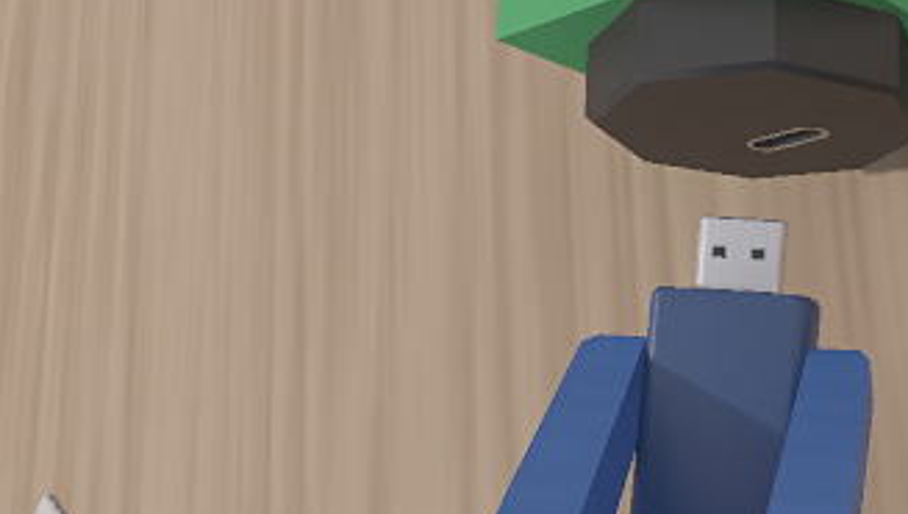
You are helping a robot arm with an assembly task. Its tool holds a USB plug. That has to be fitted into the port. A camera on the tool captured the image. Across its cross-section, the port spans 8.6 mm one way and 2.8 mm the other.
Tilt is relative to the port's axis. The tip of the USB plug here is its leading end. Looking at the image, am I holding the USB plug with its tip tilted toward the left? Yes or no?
No
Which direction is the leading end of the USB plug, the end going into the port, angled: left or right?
right
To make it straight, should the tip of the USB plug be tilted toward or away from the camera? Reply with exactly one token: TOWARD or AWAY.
AWAY
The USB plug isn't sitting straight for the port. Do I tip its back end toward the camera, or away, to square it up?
Toward
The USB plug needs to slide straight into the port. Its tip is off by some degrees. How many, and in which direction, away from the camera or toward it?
8 degrees, toward the camera.
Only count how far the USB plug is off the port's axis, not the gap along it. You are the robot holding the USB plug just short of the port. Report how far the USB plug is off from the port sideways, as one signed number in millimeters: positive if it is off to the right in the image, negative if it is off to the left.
-4 mm
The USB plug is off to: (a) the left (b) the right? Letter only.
a
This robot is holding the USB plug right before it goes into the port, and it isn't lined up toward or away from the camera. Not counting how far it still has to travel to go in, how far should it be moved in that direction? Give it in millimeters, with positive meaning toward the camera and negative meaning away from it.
-11 mm
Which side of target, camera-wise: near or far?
Near.
